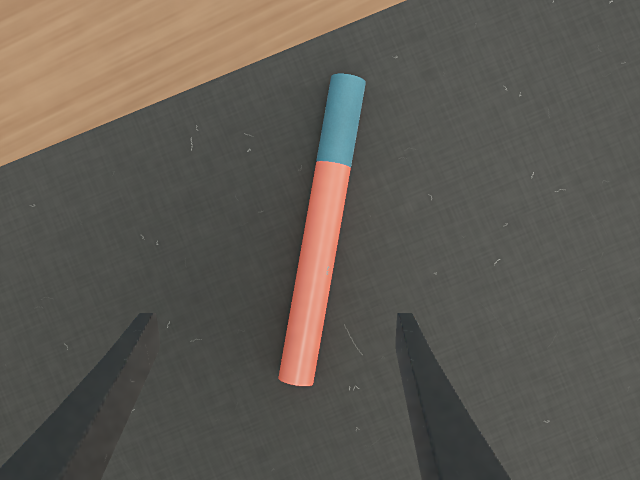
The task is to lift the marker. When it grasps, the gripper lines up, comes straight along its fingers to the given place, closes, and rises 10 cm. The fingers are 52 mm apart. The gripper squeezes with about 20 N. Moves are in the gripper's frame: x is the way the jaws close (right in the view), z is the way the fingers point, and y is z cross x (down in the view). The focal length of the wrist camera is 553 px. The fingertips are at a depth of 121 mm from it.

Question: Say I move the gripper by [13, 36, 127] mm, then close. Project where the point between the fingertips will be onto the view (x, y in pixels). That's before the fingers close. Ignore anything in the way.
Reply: [328, 243]

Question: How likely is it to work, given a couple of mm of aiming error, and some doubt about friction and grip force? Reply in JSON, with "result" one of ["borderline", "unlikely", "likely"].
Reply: {"result": "likely"}

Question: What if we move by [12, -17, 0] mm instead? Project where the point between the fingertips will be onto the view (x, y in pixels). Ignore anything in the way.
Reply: [333, 257]

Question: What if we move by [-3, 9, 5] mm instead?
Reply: [269, 350]

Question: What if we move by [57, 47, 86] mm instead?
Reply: [441, 310]

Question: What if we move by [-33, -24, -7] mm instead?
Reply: [93, 243]
